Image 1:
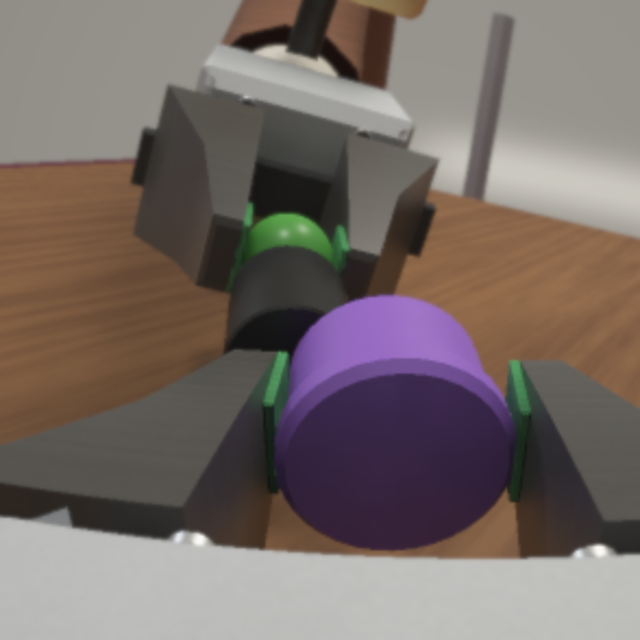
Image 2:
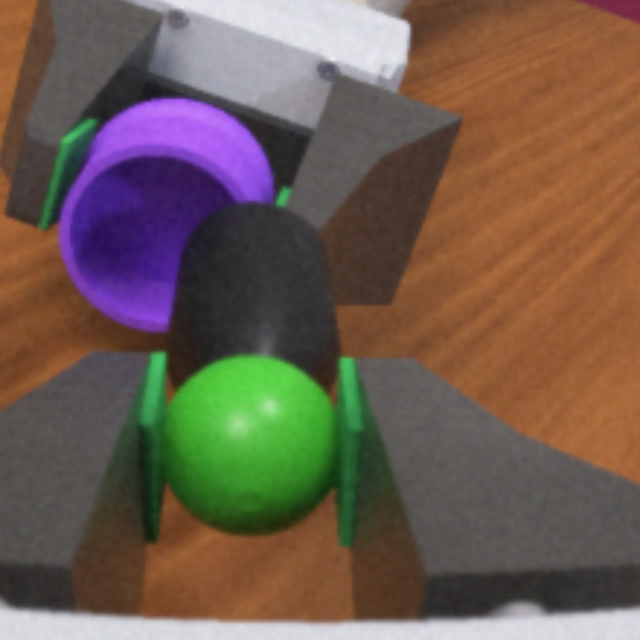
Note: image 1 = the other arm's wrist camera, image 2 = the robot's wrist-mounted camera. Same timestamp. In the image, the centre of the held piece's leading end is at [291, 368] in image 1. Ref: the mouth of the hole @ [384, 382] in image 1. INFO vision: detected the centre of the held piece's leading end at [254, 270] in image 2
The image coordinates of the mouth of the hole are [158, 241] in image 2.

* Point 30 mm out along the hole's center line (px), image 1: [373, 304]
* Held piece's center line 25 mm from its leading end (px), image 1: [288, 305]
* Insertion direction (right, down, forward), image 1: [0.10, 0.32, -0.94]
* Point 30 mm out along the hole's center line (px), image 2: [126, 325]
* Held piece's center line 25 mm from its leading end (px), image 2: [252, 348]
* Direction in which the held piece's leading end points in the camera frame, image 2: [0.00, -0.31, 0.95]
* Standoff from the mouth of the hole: 2.7 mm
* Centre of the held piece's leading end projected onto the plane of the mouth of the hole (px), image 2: [255, 263]
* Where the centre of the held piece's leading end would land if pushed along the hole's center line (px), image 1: [290, 376]
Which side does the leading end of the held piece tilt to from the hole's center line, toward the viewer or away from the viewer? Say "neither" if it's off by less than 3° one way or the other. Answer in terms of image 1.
neither
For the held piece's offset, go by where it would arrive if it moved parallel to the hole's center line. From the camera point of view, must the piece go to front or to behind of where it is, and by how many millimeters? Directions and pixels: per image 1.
To behind, 2.0 mm
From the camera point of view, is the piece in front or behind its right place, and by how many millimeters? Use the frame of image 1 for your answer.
In front, 2.0 mm
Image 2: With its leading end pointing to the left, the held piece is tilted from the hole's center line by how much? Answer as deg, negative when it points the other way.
3
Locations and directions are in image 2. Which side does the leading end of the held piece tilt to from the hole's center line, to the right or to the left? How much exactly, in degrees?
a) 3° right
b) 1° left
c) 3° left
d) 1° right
c
